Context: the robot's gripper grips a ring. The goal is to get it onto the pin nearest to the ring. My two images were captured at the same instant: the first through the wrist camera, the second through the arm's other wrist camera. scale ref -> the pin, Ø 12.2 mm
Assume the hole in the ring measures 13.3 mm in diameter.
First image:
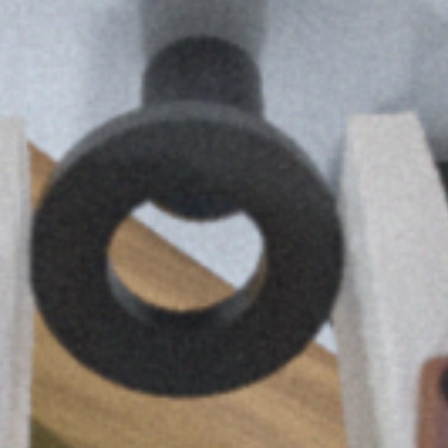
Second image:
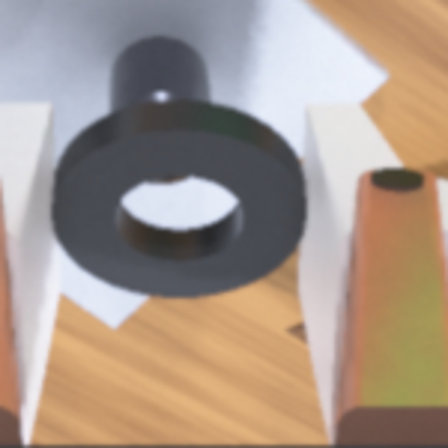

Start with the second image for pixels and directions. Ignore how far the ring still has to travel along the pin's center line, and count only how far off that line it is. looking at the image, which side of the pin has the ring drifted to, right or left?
right
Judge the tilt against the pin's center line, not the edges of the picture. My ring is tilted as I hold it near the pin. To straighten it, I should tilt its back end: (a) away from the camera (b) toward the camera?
b
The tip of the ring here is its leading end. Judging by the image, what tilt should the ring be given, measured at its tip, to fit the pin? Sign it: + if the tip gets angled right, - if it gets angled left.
-2°
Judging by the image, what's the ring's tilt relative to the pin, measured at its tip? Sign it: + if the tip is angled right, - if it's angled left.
2°
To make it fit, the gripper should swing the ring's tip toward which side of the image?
Left
